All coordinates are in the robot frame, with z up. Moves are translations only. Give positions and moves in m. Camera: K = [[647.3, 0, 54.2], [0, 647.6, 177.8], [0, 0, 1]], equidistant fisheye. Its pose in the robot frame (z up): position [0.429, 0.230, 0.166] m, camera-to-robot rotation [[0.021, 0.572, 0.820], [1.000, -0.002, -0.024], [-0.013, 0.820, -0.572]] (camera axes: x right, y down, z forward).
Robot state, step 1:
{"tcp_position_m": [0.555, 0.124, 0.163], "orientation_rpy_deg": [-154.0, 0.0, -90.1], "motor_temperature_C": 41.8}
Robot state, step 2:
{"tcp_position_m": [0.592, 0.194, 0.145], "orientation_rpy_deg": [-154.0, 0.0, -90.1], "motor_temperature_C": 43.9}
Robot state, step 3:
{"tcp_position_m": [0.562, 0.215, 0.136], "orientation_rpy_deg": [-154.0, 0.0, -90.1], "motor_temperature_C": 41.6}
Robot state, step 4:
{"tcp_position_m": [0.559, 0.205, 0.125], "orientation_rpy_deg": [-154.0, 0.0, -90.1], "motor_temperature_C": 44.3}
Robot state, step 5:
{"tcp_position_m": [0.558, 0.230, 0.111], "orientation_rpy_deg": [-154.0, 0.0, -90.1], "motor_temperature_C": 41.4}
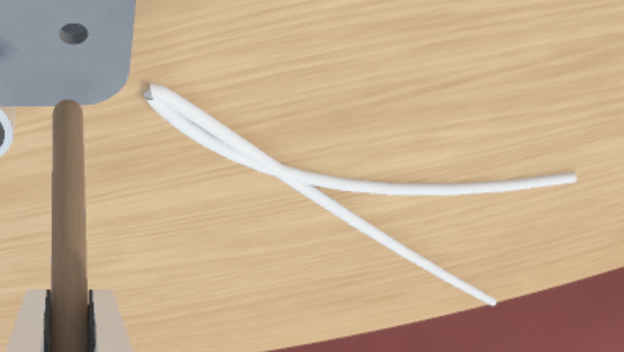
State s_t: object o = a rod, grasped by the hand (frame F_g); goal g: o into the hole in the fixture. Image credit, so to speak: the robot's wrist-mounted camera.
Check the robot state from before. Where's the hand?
[0.558, 0.230, 0.111]
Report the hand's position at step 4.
[0.559, 0.205, 0.125]
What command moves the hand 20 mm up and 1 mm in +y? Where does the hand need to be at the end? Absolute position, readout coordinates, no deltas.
[0.558, 0.231, 0.131]
